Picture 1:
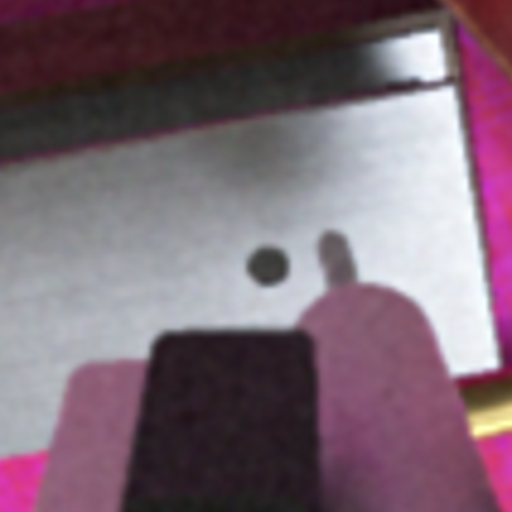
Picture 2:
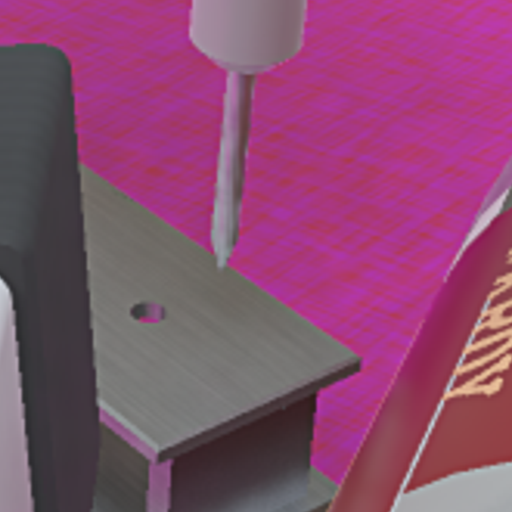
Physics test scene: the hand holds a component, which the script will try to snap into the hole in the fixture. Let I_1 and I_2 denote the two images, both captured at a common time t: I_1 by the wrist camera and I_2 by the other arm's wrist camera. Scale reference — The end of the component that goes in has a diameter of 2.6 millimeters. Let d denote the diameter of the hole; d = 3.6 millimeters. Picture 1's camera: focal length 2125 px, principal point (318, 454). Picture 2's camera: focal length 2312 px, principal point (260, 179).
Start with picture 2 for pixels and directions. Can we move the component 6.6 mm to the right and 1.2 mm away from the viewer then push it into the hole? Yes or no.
No. That move goes the wrong way. Swing the component's tail end 2° away from the viewer, pivoting on its leading end. Move the component 6.6 mm to the left and 1.2 mm away from the viewer. Then guide it straight in.
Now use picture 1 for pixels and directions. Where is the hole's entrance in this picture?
(268, 266)
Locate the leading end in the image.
(328, 230)
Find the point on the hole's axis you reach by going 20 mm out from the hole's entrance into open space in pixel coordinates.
(274, 359)
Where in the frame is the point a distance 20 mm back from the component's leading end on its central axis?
(354, 323)
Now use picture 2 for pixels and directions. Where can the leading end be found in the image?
(221, 271)
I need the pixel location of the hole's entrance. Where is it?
(148, 312)
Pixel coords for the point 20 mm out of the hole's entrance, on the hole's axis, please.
(159, 132)
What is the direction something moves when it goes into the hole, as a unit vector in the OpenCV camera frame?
[-0.07, 0.86, 0.51]
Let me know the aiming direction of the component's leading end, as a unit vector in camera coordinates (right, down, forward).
[-0.10, 0.84, 0.54]
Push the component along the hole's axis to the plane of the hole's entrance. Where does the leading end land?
(216, 324)
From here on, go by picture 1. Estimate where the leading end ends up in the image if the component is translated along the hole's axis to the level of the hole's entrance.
(324, 206)
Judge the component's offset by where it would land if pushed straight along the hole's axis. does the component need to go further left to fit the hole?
yes
